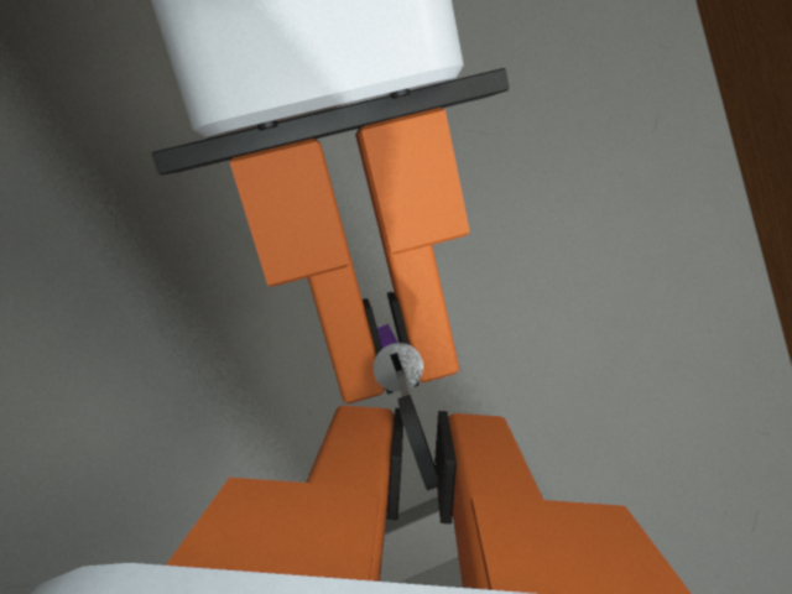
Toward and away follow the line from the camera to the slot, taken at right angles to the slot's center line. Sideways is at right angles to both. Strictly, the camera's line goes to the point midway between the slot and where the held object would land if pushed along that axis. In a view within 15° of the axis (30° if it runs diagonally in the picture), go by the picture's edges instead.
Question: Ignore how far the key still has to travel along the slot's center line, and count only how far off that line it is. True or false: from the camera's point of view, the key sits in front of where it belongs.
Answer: False
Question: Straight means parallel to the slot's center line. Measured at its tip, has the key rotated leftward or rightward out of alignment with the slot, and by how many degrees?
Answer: Rightward, 2.8°
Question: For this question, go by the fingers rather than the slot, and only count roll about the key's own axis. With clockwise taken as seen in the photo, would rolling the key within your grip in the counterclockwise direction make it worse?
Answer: Yes
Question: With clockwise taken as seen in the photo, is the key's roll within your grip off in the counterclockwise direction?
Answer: Yes
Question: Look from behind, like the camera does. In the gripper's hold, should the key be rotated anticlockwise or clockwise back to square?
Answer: It should be rotated clockwise by 22.1 degrees.
